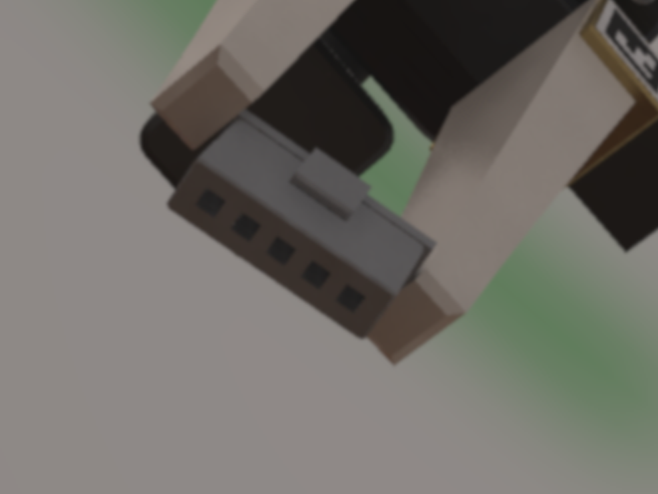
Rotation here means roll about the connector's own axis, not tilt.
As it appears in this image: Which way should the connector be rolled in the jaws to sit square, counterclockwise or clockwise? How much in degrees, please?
15° clockwise
